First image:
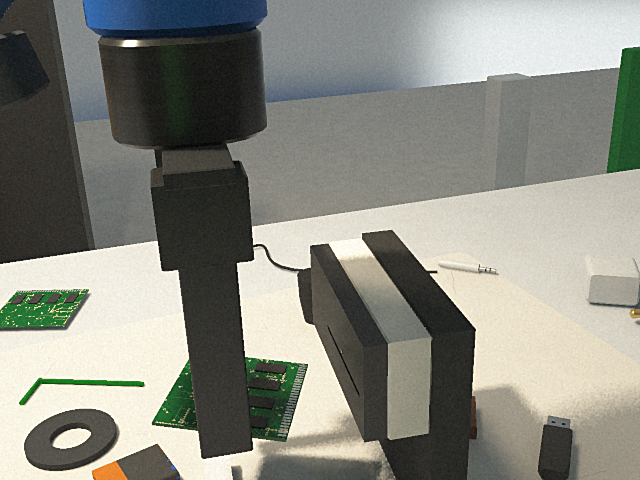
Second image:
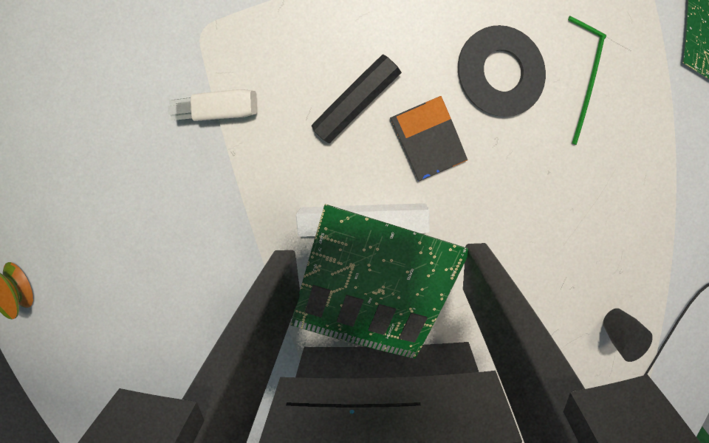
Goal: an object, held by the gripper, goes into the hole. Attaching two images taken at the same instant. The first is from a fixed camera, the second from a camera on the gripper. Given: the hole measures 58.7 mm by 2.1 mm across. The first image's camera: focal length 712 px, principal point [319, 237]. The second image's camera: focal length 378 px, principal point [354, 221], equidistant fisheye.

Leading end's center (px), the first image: [298, 400]
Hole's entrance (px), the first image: [342, 358]
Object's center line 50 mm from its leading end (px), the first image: [191, 387]
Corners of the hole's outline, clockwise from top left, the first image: [327, 325], [359, 393], [359, 397], [327, 329]
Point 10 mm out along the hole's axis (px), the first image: [320, 361]
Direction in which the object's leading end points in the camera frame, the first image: [0.99, 0.09, -0.12]
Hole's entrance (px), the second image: [352, 405]
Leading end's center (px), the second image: [353, 342]
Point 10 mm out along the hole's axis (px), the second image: [351, 389]
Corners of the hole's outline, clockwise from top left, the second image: [287, 402], [419, 402], [419, 405], [286, 405]
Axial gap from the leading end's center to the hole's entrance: 20.9 mm
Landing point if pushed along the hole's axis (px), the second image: [356, 377]
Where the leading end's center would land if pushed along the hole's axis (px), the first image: [342, 393]
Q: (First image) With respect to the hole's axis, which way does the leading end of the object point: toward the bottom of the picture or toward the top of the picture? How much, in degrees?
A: Down, 15°
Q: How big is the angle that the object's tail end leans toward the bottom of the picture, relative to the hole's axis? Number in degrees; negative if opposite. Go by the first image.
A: -15
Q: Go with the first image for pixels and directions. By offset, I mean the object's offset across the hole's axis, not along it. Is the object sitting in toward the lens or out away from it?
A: out
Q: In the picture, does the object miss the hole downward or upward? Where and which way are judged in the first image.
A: It misses downward in the picture.
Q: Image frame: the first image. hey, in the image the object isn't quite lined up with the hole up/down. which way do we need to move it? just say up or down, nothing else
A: up
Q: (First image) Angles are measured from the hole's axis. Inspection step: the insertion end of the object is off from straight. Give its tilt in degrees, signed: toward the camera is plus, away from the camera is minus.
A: 15°
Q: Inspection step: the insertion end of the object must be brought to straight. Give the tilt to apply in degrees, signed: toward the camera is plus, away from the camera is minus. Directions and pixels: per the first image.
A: -15°
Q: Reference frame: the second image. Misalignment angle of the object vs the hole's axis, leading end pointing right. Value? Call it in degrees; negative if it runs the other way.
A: -20
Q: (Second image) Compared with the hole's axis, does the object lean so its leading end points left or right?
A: Left
